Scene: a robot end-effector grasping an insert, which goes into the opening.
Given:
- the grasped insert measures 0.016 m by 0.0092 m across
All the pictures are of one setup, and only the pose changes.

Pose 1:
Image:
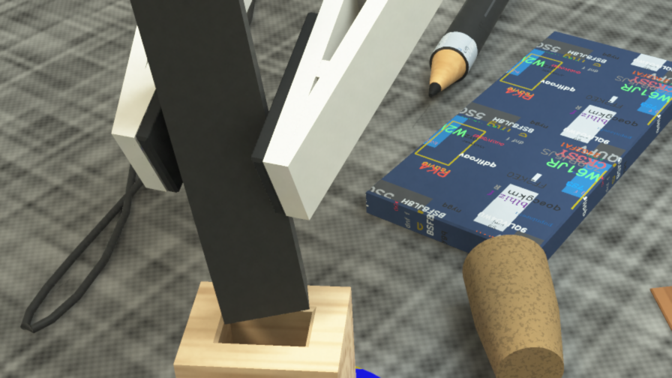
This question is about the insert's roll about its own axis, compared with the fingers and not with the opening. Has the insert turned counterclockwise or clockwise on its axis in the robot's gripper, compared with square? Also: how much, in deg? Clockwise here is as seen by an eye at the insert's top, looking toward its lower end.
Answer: 25° counterclockwise
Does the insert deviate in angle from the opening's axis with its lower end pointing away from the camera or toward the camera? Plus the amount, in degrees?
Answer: 2° toward
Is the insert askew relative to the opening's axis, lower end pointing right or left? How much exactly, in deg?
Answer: 6° right
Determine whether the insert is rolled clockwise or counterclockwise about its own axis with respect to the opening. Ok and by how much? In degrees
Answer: 11° counterclockwise
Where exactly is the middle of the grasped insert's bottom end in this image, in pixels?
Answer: (266, 302)
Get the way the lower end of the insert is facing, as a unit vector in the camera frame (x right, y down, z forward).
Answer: [0.16, 0.81, 0.56]

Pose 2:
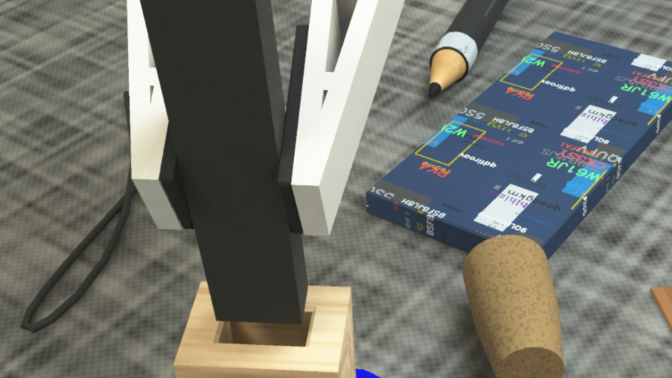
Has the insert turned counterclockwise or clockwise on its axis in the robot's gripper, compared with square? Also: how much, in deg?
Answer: 0°
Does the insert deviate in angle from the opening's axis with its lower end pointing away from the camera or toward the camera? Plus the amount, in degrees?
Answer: 10° away
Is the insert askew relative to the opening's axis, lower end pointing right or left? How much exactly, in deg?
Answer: 2° right
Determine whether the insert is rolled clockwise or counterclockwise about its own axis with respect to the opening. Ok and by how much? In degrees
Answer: 0°
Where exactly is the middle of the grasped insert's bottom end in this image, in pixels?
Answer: (263, 304)
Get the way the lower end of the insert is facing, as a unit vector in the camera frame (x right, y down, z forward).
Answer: [0.06, 0.69, 0.72]

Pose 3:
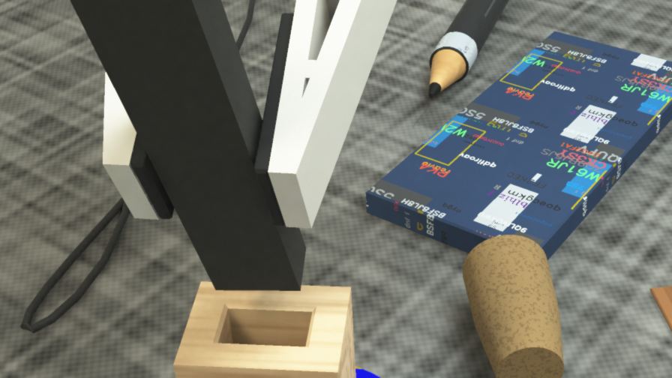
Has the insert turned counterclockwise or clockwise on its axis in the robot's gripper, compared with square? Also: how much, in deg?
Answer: 2° counterclockwise
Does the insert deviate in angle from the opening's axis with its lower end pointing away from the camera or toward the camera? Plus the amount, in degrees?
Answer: 18° away
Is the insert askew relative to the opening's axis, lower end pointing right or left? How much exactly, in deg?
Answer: 9° right
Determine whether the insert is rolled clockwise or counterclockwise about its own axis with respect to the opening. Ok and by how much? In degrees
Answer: 1° clockwise
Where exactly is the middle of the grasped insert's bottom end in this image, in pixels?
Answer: (261, 270)
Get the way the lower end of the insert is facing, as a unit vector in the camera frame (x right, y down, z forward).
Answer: [0.16, 0.57, 0.80]

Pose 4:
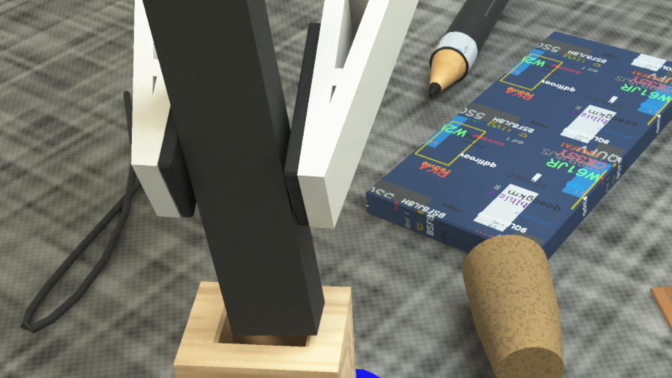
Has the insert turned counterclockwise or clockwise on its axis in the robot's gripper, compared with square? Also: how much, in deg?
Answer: 0°
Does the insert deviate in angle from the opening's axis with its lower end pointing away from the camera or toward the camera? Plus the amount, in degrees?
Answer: 1° toward
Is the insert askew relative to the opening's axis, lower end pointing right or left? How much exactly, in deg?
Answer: 5° right
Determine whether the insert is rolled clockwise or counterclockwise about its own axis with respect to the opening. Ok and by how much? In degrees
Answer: 2° clockwise
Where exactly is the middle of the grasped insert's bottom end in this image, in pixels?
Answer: (279, 320)
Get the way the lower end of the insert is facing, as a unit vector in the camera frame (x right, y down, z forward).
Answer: [0.14, 0.81, 0.56]

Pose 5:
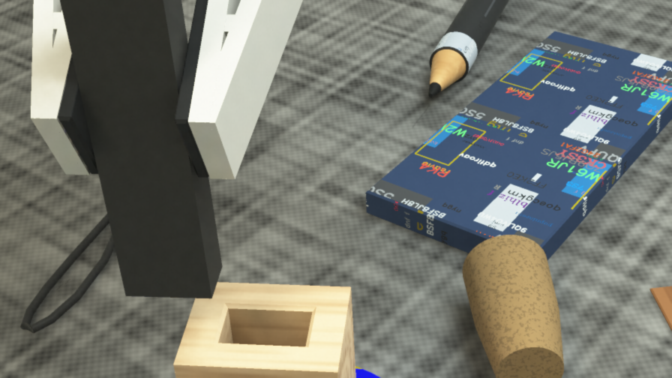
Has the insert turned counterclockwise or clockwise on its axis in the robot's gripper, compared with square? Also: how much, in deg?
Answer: 0°
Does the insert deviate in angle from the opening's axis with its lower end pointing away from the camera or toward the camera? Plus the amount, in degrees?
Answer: 1° toward
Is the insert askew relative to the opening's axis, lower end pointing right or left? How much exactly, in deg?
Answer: 0°
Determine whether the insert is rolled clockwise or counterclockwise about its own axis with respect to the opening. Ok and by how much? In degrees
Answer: 0°
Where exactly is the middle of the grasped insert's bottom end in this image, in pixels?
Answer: (174, 282)
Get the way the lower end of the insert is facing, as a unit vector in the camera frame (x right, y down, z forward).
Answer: [0.06, 0.82, 0.56]

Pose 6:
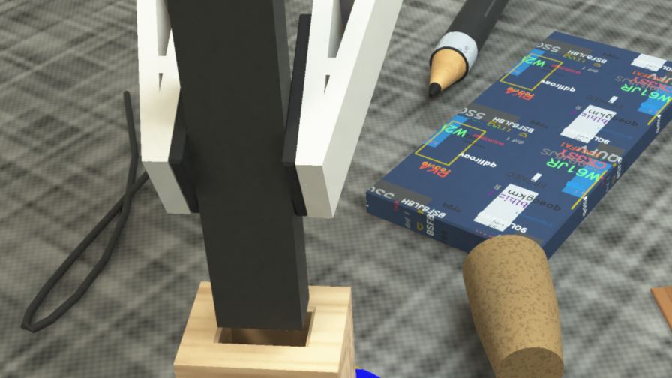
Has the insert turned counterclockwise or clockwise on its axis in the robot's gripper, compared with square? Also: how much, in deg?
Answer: 0°
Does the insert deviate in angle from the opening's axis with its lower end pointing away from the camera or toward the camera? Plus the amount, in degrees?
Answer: 0°
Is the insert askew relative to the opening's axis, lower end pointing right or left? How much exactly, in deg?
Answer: 0°
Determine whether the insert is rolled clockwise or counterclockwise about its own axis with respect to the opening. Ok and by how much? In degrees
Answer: 0°
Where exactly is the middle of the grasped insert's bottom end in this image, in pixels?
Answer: (264, 313)
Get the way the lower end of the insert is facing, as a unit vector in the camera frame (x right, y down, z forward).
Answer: [0.05, 0.81, 0.58]

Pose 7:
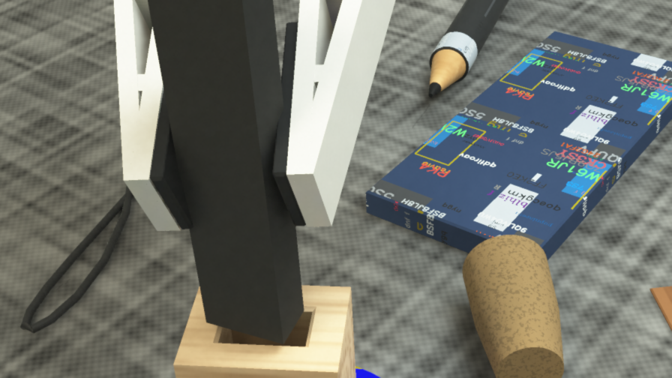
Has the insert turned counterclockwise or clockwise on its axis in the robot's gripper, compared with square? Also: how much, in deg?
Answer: 17° clockwise
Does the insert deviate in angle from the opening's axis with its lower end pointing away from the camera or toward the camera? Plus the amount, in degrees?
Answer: 3° away
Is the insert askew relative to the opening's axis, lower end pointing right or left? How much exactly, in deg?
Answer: 1° right
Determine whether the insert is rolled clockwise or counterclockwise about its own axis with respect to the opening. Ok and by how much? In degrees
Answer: 17° clockwise
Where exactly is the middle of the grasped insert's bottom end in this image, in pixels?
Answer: (255, 317)
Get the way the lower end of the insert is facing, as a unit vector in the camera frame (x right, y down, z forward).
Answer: [0.05, 0.78, 0.62]

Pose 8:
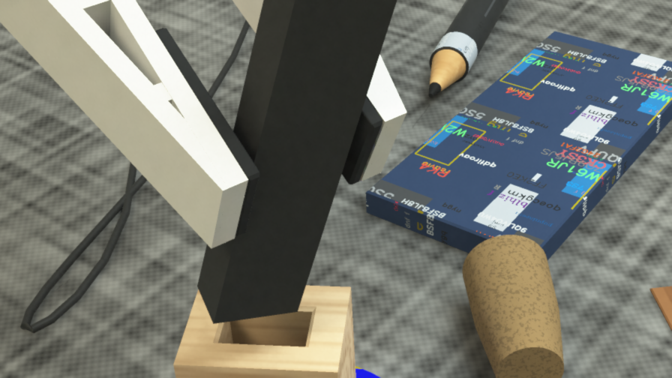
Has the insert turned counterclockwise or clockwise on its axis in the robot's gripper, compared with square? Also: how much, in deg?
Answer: 11° clockwise
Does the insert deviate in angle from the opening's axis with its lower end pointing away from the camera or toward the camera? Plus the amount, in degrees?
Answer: 6° away
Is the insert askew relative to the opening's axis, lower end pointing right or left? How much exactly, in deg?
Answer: 16° left
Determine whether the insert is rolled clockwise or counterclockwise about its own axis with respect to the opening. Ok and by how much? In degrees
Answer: 30° counterclockwise
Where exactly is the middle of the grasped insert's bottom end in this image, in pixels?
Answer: (247, 300)
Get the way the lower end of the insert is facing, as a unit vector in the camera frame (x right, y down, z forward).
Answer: [-0.24, 0.76, 0.61]
